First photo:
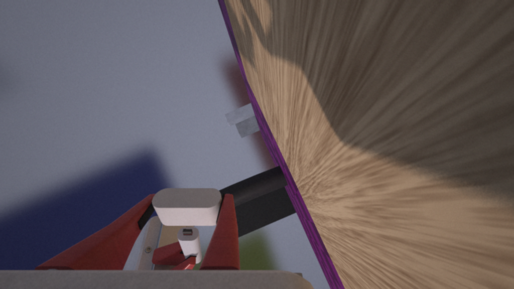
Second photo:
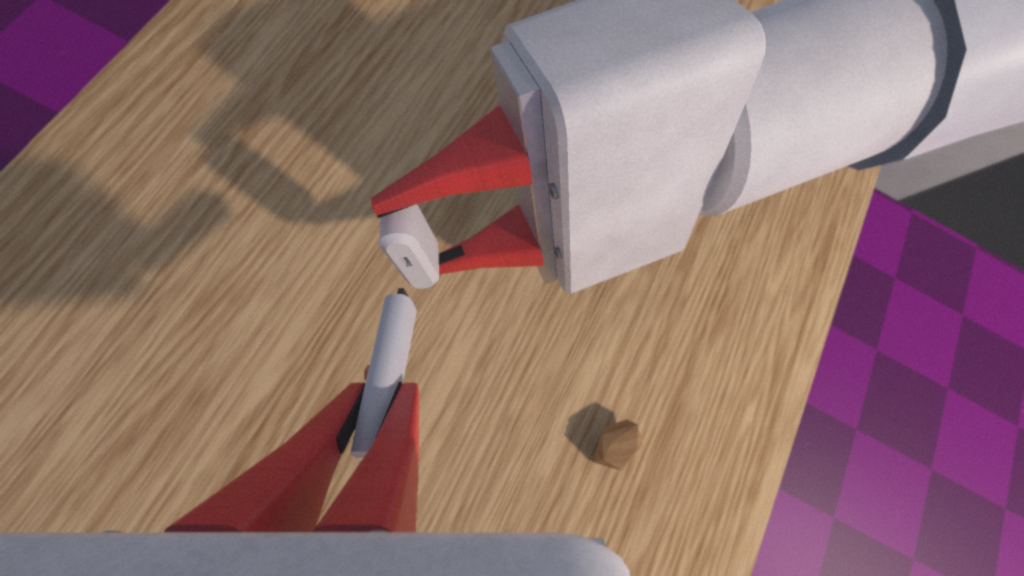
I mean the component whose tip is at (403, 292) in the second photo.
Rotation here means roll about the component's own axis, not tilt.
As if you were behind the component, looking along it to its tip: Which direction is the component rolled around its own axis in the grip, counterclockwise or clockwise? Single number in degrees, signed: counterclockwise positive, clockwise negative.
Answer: 5
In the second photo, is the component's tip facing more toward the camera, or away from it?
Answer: away
